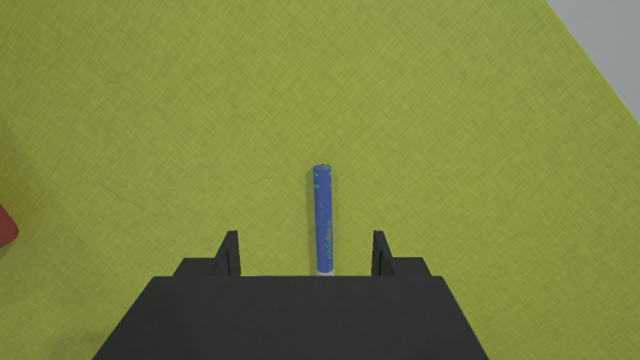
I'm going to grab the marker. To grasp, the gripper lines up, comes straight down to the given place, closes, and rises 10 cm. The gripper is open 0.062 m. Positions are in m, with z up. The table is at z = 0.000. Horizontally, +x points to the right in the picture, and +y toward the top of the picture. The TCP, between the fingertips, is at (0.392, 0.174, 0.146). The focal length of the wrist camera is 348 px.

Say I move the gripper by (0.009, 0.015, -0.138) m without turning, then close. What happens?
The fingers miss it, and close on air.

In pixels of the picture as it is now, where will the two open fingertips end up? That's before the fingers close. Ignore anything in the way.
(283, 146) and (358, 146)

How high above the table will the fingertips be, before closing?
0.008 m
